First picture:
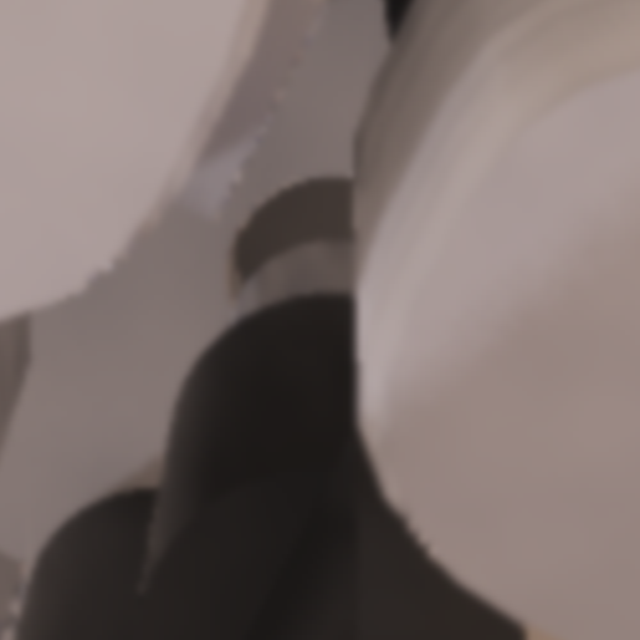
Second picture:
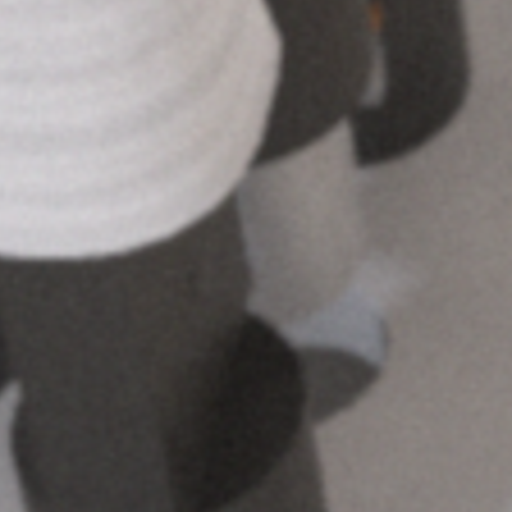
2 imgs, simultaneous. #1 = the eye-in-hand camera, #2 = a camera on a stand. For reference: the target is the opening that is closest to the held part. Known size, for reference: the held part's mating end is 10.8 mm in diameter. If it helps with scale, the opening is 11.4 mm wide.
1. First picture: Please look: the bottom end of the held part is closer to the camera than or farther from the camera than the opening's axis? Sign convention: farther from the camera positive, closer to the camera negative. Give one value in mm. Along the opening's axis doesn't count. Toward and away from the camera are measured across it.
0.6
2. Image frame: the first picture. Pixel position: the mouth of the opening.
(334, 276)
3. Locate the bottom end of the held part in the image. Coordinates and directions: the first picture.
(333, 338)
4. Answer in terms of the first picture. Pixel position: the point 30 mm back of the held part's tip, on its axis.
(330, 585)
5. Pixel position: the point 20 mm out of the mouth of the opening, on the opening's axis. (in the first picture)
(335, 408)
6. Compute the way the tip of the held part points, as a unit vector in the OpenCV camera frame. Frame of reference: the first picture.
[0.01, -0.18, 0.98]
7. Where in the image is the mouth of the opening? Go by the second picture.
(290, 352)
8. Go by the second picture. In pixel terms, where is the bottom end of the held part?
(274, 261)
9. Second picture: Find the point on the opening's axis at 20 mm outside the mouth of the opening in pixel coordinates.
(247, 111)
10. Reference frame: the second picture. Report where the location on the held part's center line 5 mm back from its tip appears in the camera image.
(263, 200)
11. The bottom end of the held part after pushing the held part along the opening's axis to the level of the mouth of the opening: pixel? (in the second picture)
(291, 359)
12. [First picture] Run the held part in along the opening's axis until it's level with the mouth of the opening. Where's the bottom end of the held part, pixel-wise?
(332, 286)
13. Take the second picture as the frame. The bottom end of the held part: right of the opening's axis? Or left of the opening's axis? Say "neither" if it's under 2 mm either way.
neither
